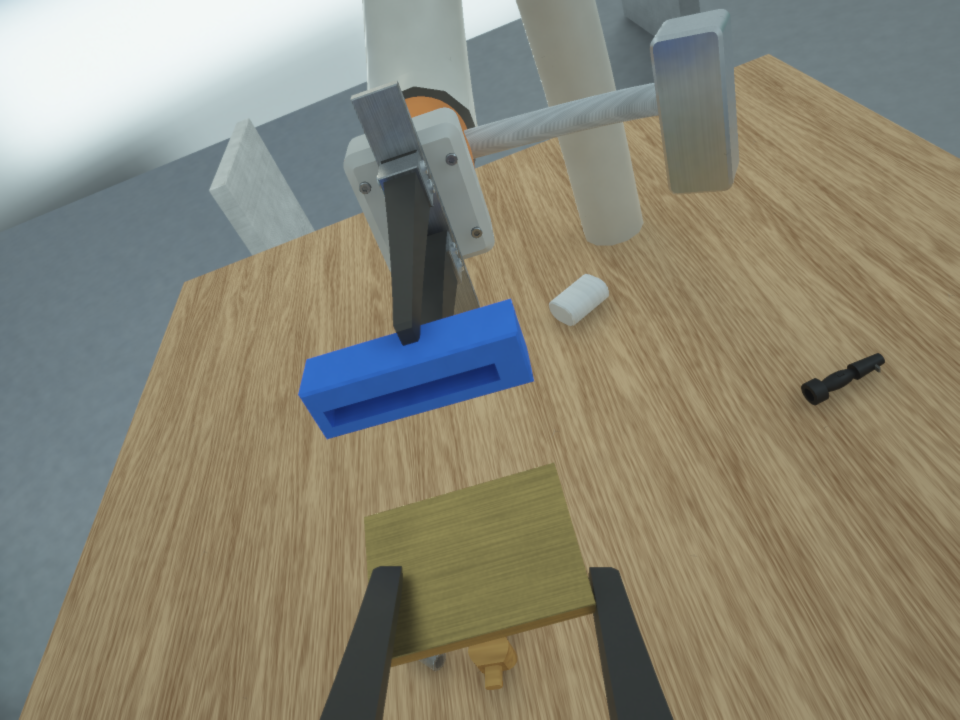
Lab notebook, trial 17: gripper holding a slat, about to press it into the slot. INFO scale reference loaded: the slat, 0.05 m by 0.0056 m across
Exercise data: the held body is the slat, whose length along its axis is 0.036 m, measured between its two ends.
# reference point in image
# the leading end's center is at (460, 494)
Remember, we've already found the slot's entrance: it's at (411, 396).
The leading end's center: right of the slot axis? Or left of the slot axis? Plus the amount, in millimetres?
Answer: Right, 12.6 mm

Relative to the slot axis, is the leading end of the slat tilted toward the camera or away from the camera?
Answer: Toward

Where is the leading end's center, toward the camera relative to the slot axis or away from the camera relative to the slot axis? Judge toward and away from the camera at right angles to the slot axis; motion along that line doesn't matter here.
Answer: Away

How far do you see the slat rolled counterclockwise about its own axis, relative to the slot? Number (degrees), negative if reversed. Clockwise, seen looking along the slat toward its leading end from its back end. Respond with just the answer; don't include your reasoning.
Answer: -1

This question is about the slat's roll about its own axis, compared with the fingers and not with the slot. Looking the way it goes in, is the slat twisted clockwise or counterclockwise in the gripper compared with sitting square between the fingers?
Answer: It's twisted counterclockwise in the gripper.

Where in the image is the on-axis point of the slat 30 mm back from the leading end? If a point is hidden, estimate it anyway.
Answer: (481, 612)

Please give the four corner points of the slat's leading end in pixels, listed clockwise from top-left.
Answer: (363, 516), (554, 461), (557, 472), (371, 525)

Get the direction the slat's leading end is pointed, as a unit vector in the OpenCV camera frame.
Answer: [-0.17, -0.75, 0.64]

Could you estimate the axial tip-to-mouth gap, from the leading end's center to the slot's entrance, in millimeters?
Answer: 29.3 mm

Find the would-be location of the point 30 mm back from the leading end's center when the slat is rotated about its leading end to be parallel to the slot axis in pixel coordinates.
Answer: (467, 600)

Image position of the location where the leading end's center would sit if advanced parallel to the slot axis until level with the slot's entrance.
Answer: (456, 416)
